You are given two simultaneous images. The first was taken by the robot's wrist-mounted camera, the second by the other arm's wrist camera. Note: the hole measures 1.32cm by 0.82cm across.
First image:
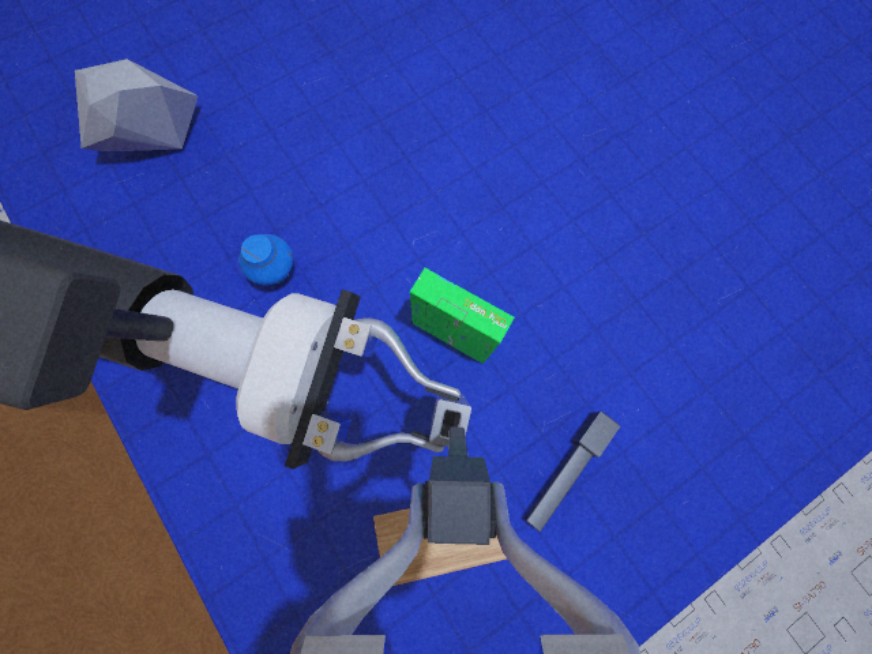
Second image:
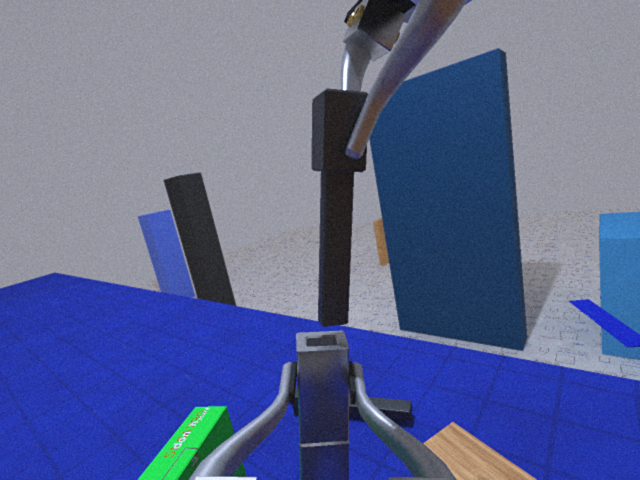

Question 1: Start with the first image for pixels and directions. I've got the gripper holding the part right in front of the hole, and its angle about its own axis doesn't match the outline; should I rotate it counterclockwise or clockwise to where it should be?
Rotate it 12° clockwise.

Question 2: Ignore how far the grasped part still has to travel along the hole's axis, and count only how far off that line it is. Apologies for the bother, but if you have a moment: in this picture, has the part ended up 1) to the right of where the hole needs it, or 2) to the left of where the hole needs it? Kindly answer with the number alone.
1

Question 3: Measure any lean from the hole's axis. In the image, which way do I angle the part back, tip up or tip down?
Tip down

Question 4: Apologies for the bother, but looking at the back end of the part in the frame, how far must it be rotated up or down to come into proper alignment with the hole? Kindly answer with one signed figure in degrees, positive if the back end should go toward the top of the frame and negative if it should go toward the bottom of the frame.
+2°

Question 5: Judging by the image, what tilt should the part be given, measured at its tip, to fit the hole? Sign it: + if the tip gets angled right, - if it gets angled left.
-2°

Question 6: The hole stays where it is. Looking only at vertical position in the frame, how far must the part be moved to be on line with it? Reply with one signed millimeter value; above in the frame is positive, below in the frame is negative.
+6.3 mm

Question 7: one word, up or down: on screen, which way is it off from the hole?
down
